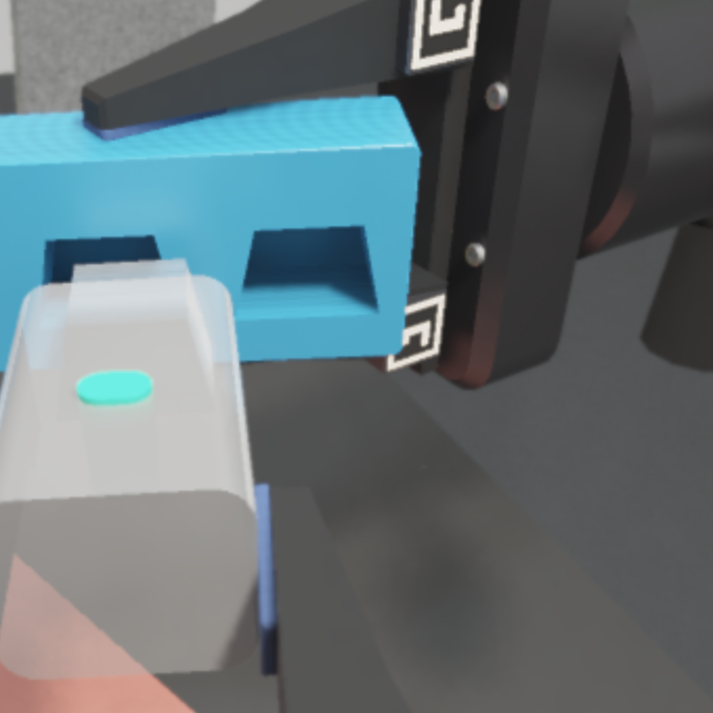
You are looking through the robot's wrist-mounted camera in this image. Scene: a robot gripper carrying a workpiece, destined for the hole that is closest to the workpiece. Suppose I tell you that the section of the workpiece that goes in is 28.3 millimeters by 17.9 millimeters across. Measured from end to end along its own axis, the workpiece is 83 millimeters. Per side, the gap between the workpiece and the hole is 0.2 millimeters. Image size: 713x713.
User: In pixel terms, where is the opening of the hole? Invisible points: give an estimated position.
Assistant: (104, 282)
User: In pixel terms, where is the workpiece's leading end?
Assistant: (134, 305)
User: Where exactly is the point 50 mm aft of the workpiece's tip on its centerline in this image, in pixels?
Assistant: (127, 448)
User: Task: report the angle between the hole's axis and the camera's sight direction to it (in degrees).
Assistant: 26°
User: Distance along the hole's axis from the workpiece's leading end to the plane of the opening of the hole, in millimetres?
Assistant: 6.8 mm
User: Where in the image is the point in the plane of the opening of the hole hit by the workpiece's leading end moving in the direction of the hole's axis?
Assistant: (136, 288)
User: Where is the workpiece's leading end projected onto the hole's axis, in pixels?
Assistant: (102, 299)
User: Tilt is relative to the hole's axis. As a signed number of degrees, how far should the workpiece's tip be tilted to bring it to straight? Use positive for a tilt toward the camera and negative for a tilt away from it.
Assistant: +2°
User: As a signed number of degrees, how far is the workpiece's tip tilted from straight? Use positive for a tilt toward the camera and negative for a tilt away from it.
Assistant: -2°
